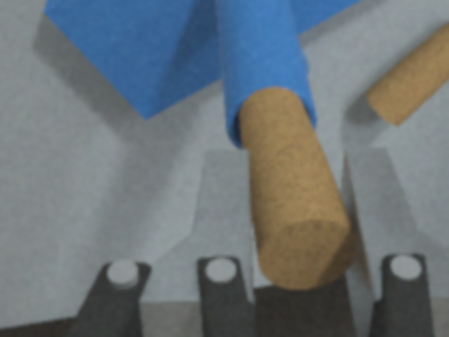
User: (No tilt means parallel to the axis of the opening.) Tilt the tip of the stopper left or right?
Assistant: Right

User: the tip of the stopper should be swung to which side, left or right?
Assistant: right

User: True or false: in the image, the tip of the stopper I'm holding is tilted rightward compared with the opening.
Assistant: False

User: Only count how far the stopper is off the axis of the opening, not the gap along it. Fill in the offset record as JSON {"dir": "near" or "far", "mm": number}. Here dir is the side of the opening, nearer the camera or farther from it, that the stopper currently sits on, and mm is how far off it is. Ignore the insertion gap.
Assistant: {"dir": "near", "mm": 4}
